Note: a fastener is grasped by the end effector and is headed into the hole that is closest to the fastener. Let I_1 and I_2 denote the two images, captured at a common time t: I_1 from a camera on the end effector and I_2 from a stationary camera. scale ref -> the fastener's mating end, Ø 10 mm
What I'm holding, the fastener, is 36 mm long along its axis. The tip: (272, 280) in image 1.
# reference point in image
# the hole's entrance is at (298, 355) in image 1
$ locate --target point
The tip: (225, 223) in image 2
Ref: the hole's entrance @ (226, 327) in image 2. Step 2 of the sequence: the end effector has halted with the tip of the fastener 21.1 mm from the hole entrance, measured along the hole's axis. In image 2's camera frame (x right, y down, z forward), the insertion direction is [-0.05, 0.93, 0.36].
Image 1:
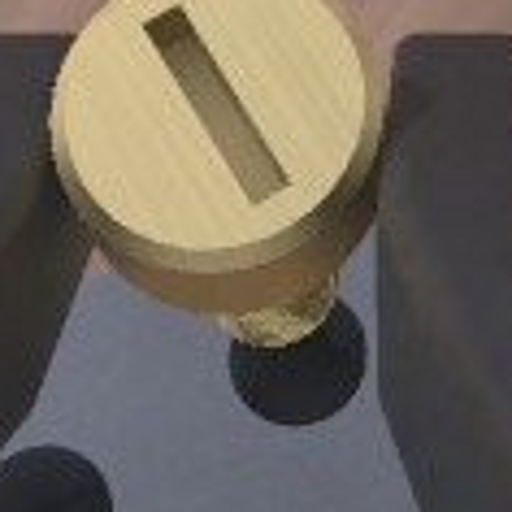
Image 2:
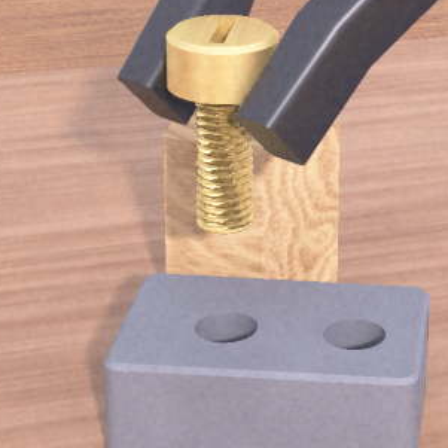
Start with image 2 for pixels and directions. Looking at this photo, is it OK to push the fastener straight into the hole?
Yes. It's lined up and straight, so push it straight in.
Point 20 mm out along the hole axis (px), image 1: (275, 286)
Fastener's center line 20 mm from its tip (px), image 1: (244, 192)
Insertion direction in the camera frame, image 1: [0.00, 0.50, 0.87]
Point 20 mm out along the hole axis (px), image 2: (225, 228)
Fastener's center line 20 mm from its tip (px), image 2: (223, 118)
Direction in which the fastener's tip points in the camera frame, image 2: [-0.05, 0.93, 0.36]
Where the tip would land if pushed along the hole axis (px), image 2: (226, 327)
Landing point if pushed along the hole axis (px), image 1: (296, 353)
